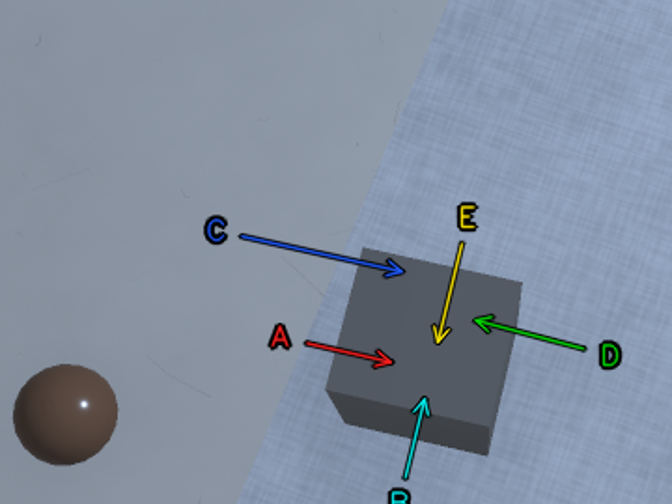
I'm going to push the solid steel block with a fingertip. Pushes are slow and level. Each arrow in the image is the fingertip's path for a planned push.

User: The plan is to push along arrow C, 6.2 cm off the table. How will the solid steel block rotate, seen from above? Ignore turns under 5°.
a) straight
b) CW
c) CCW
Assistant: b

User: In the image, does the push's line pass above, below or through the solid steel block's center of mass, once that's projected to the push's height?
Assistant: Above it

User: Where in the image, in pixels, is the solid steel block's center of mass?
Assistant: (428, 357)

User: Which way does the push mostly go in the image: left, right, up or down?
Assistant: right

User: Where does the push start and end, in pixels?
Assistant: From (241, 236) to (401, 271)
